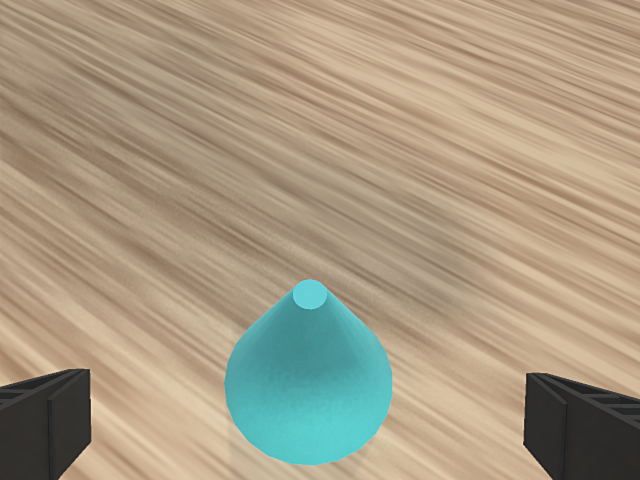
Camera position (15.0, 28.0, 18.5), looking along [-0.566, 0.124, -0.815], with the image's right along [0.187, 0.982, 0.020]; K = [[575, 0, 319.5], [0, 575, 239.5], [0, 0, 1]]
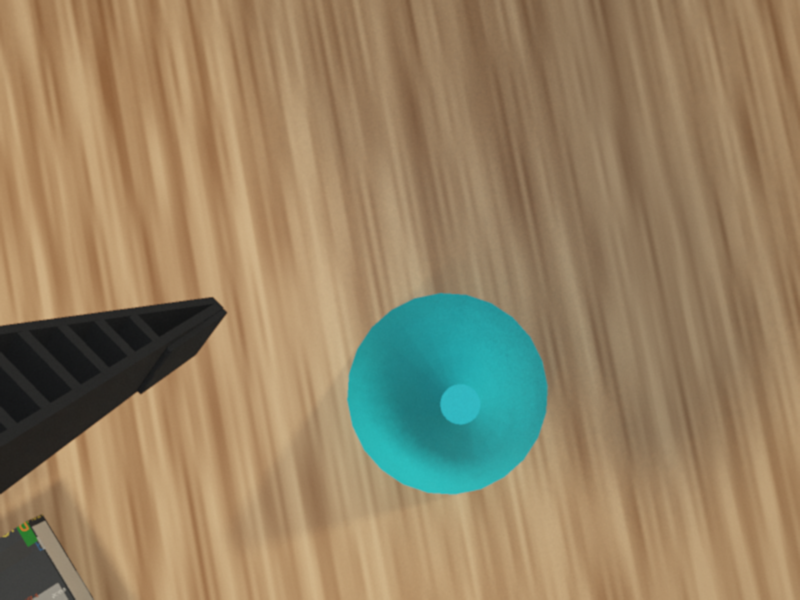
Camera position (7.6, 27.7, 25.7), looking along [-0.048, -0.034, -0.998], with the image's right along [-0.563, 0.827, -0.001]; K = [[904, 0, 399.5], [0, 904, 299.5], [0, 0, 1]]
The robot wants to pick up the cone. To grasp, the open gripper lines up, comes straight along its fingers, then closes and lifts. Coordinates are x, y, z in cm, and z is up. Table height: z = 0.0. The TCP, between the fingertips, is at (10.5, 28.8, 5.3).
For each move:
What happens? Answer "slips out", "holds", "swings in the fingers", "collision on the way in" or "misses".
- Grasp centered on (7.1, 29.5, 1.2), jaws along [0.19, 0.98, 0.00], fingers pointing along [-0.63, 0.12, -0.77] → holds
